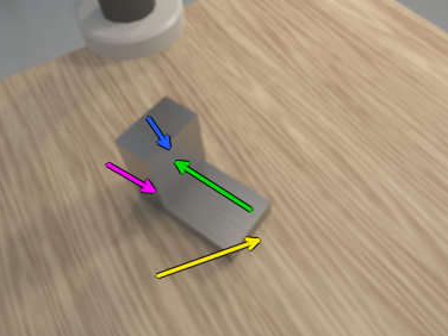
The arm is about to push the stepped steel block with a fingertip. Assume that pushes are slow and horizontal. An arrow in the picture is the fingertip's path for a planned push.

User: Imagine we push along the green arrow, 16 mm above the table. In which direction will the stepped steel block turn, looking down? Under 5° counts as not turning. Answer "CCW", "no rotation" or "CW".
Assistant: CCW
